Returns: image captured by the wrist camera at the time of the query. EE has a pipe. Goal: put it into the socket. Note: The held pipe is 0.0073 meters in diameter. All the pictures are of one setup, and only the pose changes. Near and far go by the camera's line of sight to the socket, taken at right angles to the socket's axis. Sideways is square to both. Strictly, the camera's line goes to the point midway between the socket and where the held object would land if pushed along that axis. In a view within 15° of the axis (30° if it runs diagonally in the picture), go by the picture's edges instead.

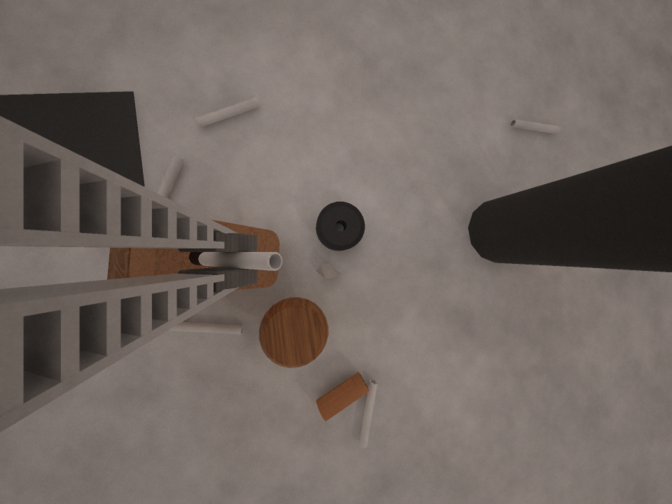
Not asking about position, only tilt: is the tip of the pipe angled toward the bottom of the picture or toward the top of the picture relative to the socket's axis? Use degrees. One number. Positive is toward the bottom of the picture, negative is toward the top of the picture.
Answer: 0.1
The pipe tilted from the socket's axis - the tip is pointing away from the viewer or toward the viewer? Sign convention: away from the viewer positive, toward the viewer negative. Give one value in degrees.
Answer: -0.1
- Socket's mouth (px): [199, 256]
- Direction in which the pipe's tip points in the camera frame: [-0.82, 0.00, 0.57]

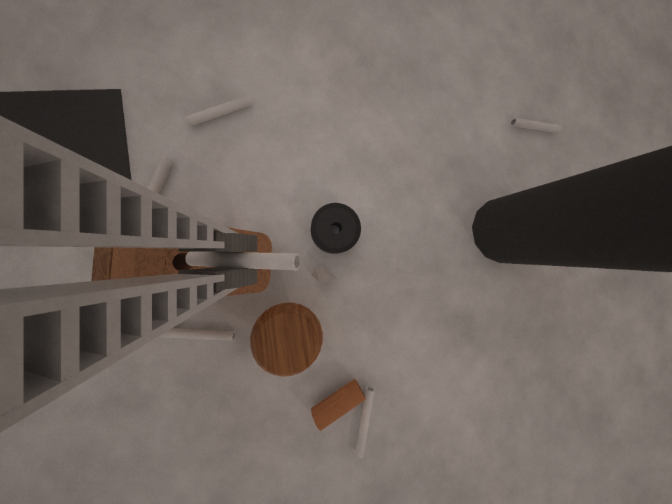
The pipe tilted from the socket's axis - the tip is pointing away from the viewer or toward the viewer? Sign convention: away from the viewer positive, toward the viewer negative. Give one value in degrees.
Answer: -21.2
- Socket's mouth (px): [183, 261]
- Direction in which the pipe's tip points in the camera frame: [-0.97, -0.02, 0.23]

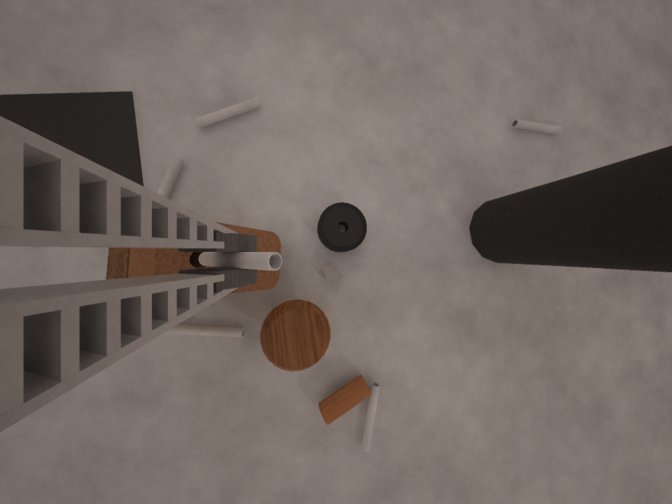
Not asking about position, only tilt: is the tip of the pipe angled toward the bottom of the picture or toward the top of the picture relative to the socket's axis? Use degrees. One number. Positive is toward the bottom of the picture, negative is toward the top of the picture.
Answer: -0.1
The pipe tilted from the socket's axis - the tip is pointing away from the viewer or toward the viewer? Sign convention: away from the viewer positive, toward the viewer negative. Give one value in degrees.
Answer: 0.1
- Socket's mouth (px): [199, 259]
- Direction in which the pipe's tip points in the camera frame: [-0.82, 0.00, 0.57]

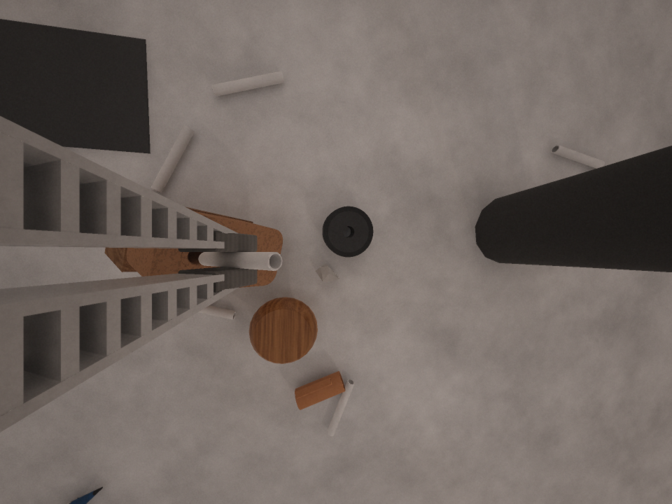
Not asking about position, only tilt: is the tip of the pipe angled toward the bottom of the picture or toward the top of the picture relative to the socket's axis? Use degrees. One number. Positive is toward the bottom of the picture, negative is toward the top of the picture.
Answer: 11.4
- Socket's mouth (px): [198, 255]
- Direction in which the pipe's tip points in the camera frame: [-0.82, 0.00, 0.57]

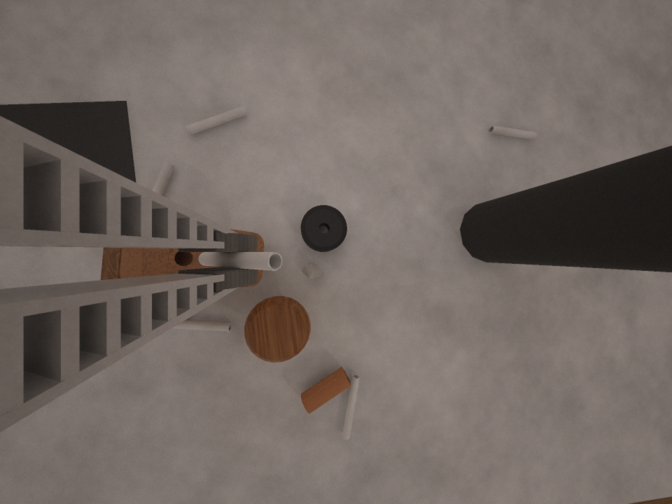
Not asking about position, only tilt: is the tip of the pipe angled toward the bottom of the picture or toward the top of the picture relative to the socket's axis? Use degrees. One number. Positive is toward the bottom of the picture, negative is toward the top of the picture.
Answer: 0.0
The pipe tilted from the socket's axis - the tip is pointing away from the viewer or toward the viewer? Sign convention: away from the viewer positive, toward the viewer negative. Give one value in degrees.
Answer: 0.0
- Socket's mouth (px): [184, 258]
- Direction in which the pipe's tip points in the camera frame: [-0.82, 0.00, 0.57]

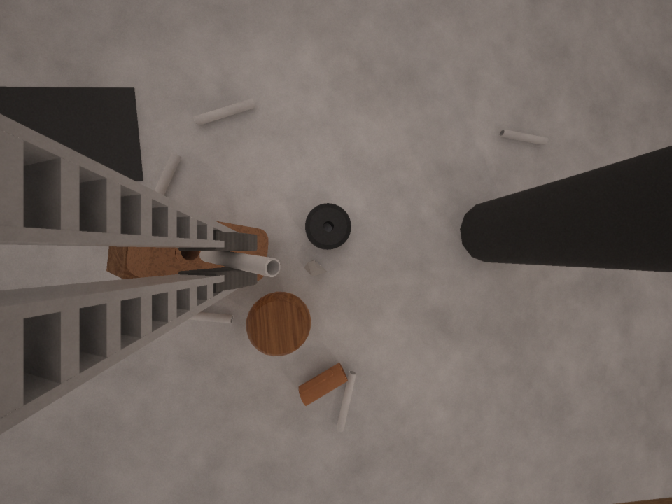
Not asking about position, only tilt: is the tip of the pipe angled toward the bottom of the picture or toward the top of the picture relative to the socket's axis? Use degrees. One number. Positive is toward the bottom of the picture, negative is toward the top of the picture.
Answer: -1.5
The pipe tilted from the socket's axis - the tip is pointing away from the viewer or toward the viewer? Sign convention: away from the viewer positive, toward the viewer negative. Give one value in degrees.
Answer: 1.2
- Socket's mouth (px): [190, 252]
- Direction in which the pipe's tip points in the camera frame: [-0.81, -0.08, 0.59]

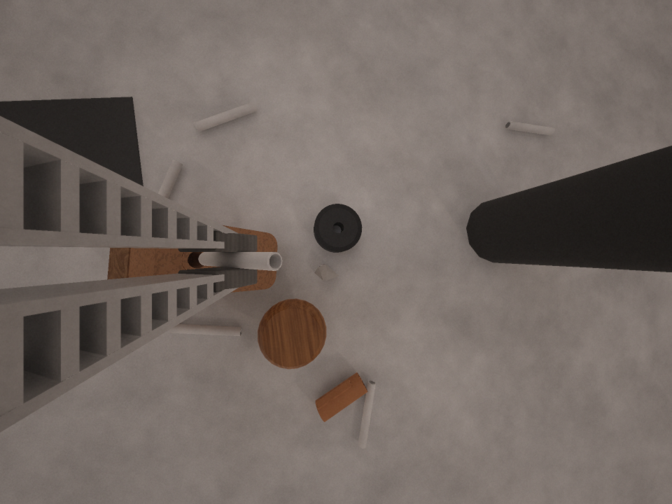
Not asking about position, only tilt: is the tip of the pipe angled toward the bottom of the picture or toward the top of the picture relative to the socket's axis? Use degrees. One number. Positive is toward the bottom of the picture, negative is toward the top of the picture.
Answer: -0.4
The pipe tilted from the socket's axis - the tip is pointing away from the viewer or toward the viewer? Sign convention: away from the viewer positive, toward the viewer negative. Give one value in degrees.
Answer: -0.1
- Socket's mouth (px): [197, 259]
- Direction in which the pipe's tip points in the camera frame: [-0.82, 0.00, 0.57]

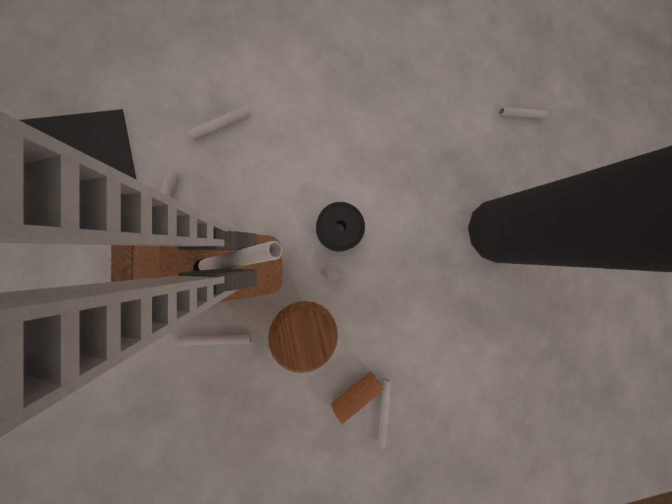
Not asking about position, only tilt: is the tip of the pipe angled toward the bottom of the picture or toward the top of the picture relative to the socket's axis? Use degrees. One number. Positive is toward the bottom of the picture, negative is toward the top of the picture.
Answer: 4.2
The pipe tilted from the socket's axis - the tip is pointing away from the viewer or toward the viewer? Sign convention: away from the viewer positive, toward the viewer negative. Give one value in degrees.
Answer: -0.3
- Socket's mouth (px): [203, 267]
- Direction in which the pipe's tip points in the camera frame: [-0.82, 0.15, 0.56]
